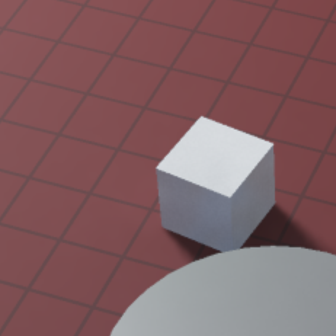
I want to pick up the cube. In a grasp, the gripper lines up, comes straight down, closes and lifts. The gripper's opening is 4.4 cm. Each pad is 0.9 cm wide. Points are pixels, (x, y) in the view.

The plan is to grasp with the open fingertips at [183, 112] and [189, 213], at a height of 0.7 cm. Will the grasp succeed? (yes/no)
no
